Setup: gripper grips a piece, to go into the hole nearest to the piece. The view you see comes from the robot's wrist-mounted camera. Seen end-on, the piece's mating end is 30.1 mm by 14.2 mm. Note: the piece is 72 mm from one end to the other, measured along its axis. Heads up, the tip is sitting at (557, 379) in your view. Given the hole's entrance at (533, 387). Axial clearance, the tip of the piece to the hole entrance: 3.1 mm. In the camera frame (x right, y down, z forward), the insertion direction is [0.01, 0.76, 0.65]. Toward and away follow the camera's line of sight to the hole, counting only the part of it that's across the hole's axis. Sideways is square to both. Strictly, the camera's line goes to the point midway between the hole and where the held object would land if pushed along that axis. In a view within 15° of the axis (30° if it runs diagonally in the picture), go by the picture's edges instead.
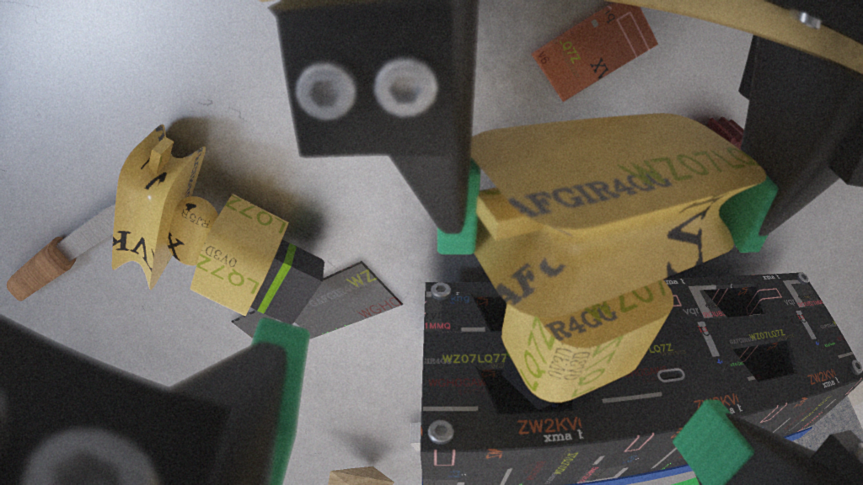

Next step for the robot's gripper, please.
Roll the piece 19° clockwise, as seen from its rear end. Shift the piece 5.6 mm left and 3.7 mm towards the camera. Then slide it straight in.

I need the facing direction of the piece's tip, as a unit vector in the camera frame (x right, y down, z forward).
[0.01, 0.76, 0.65]

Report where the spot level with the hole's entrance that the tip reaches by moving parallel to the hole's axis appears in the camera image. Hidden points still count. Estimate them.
(555, 384)

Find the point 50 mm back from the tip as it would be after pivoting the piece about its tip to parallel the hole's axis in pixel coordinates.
(608, 249)
